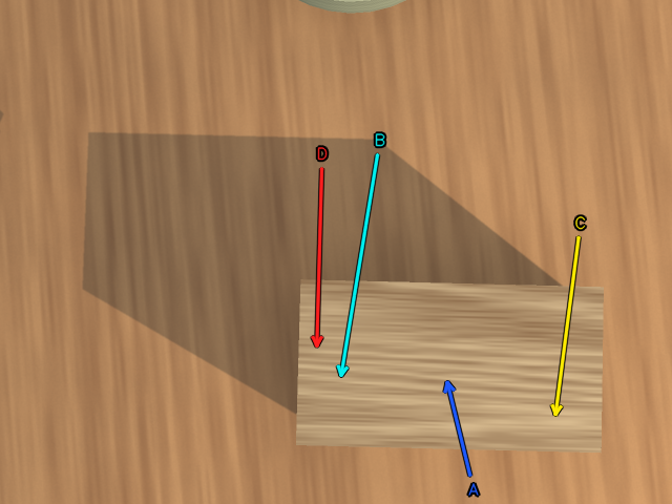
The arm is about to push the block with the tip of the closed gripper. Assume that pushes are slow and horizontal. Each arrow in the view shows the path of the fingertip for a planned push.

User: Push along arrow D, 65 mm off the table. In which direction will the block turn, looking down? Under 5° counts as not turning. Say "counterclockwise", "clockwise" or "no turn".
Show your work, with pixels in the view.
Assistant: The push goes from (321, 168) to (316, 345).
In the view, it goes mostly down.
The center of mass is at (444, 360). Projected to the push's height, it's at (449, 364).
The push's line passes left of the center of mass.
Pushing down, left of the center of mass, turns it counterclockwise.
Answer: counterclockwise
